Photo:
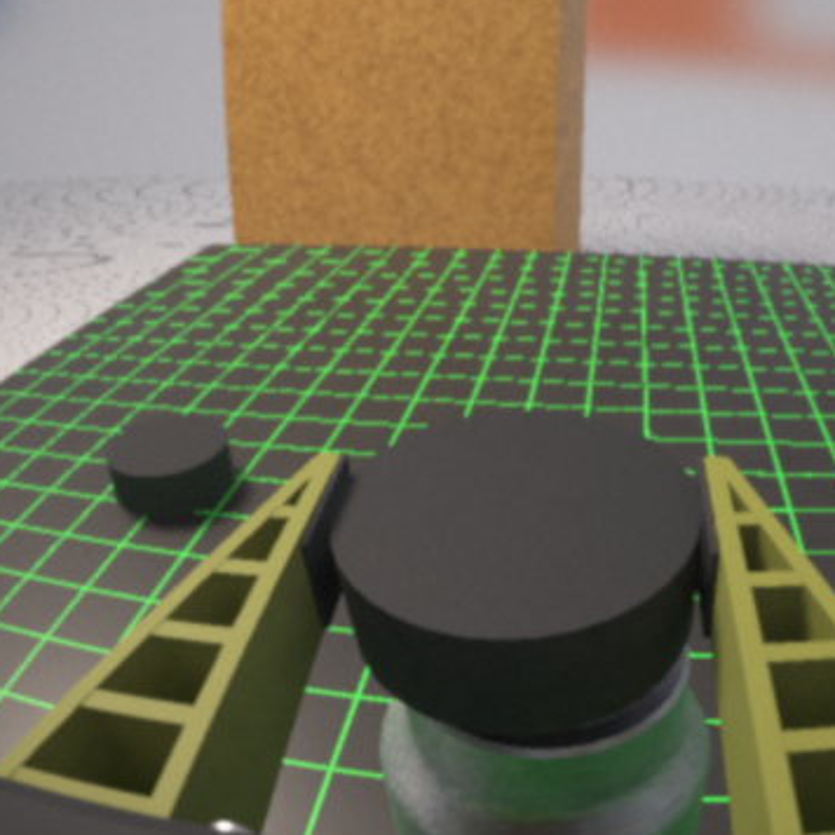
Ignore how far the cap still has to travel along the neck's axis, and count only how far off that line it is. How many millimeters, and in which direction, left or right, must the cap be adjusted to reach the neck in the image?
3 mm, right
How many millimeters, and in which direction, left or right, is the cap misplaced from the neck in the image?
3 mm, left
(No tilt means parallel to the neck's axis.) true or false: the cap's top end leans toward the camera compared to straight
true
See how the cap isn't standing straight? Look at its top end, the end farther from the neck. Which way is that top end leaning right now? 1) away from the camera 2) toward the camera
2
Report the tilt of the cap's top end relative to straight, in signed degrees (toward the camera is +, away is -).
+4°
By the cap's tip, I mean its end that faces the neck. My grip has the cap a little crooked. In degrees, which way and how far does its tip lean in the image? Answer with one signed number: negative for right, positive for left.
-3°
